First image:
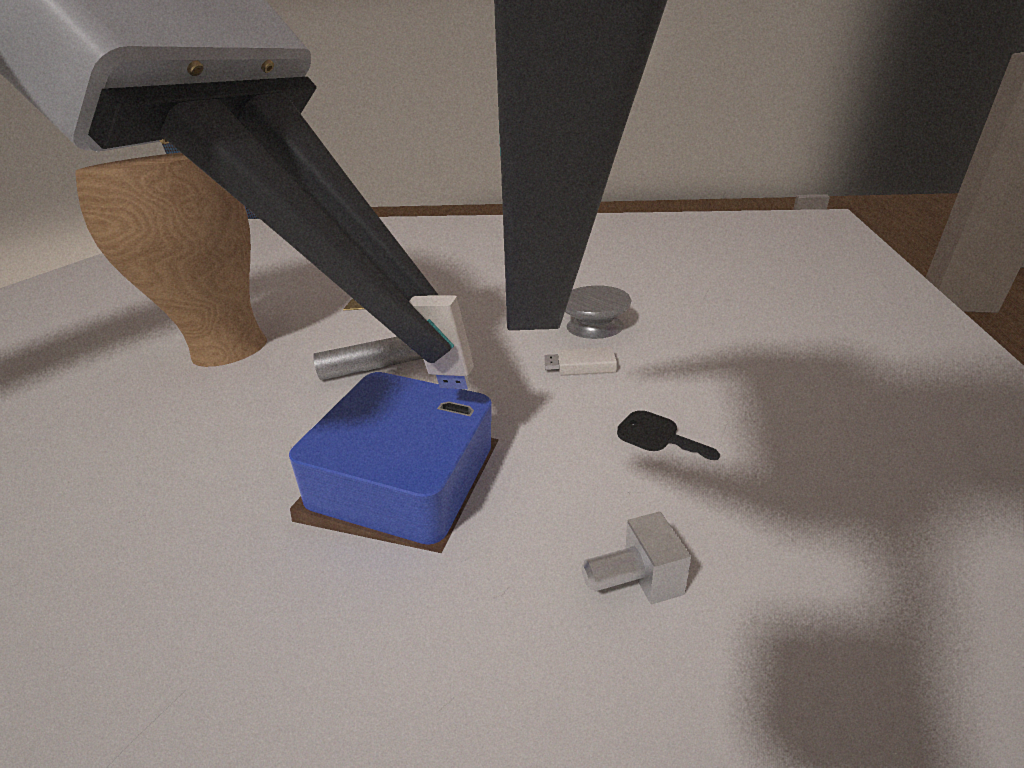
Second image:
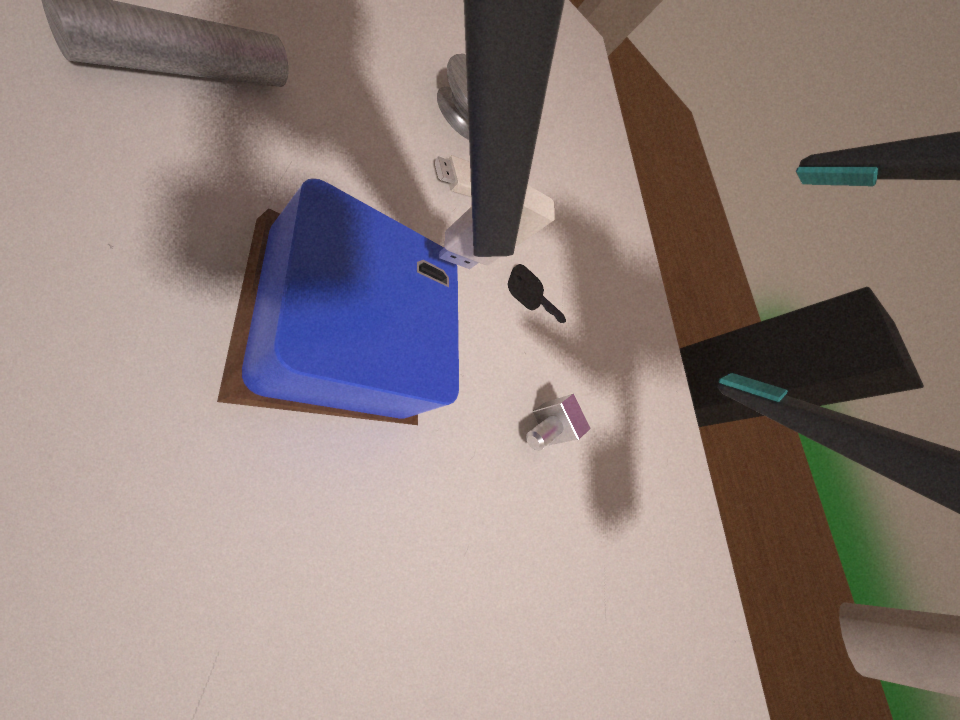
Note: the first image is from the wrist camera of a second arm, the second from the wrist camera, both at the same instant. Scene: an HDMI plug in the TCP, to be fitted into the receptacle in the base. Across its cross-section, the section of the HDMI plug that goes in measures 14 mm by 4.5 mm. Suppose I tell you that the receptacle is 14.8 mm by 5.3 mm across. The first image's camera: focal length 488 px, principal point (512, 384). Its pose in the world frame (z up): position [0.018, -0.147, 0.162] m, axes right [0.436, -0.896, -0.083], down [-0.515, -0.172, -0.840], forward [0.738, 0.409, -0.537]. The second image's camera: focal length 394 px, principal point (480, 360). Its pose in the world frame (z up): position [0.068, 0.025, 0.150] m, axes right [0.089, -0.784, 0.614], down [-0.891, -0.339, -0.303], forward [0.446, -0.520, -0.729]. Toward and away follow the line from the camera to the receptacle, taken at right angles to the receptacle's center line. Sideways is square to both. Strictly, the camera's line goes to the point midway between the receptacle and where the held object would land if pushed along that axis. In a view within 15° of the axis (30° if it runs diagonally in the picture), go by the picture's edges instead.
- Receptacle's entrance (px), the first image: (456, 408)
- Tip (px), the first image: (455, 385)
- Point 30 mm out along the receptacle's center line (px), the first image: (454, 353)
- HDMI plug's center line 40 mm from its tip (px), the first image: (433, 309)
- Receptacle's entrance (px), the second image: (433, 272)
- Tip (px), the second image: (454, 259)
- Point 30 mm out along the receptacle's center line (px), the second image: (485, 237)
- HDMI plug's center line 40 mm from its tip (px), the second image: (522, 204)
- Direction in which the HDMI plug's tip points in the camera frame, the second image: [-0.58, 0.22, 0.79]
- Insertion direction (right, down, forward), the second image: [-0.71, 0.28, 0.65]
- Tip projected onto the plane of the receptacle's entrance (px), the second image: (433, 273)
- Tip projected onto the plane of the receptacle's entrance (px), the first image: (456, 408)
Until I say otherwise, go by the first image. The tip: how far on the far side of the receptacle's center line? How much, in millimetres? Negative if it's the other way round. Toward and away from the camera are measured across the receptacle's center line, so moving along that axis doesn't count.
-0.2
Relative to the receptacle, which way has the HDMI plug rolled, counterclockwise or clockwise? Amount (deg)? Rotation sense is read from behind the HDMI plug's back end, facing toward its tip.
Counterclockwise, 0.6°
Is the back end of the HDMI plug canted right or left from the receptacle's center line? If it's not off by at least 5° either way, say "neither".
Left
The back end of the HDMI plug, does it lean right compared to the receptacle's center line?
No
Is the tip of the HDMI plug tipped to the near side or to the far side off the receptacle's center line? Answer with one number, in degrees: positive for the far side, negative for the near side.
1.3
